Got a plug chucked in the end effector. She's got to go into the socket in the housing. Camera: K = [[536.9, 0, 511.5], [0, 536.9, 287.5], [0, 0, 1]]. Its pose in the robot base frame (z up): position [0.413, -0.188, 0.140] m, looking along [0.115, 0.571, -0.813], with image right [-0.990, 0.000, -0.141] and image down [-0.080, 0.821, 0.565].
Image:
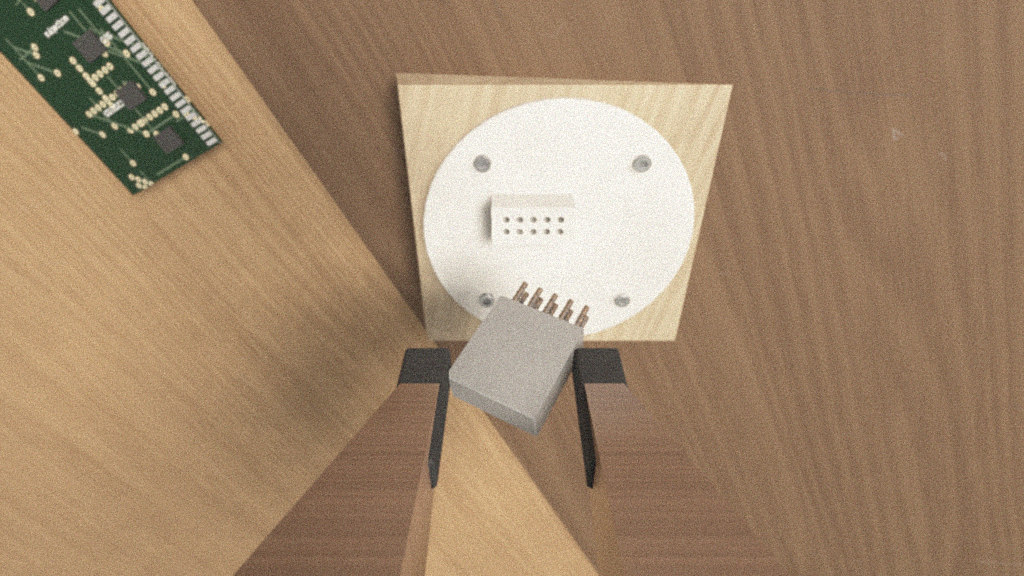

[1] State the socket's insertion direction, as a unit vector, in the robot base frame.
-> [0.14, 0.00, -0.99]

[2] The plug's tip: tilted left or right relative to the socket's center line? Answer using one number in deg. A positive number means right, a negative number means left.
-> 31

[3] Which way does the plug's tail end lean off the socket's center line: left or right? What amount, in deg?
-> Left, 31 degrees

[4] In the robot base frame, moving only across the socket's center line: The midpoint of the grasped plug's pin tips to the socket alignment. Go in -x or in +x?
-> +x

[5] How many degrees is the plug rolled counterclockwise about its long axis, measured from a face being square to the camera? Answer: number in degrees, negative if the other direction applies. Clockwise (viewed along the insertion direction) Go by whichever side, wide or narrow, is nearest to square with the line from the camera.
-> 19

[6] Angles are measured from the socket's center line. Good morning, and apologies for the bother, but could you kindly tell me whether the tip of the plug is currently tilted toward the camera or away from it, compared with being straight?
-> Toward

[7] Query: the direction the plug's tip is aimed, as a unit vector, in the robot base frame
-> [-0.36, -0.30, -0.88]

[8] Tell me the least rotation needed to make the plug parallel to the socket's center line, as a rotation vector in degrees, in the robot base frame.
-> [18, -29, 3]

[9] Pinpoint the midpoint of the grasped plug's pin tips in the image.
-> (555, 300)

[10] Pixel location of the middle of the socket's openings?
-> (533, 226)

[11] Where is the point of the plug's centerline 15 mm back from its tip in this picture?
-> (521, 356)

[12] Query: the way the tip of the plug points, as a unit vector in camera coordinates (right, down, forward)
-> [0.48, -0.72, 0.51]

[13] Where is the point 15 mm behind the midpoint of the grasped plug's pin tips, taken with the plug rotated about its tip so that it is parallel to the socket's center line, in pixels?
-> (560, 347)

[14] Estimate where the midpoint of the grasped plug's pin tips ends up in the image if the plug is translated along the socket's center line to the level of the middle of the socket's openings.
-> (547, 226)
